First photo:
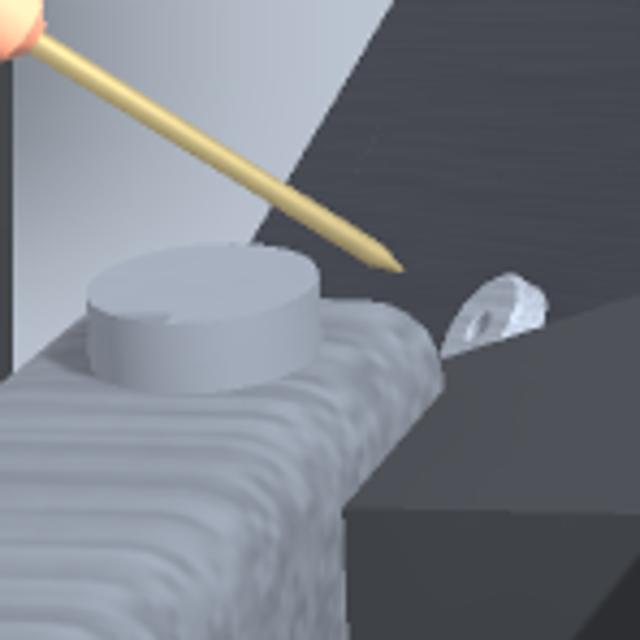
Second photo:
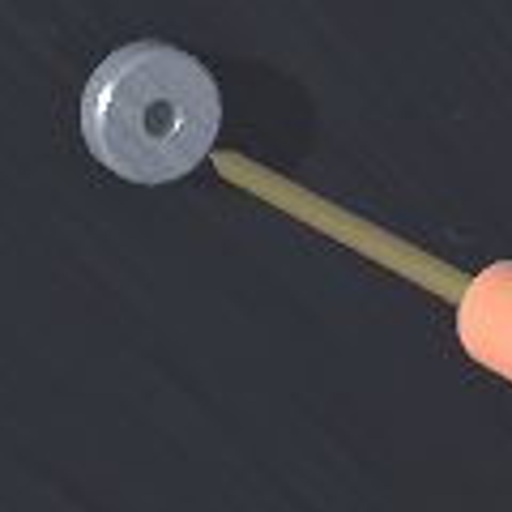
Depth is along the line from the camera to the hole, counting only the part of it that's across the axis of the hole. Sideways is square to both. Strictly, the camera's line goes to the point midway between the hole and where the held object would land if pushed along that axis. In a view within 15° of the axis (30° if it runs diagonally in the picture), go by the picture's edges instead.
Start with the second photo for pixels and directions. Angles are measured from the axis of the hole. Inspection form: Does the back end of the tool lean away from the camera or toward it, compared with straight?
The back end leans 3° toward the camera.
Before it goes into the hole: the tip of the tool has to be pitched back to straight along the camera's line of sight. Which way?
Toward the lens
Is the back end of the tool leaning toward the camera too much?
Yes
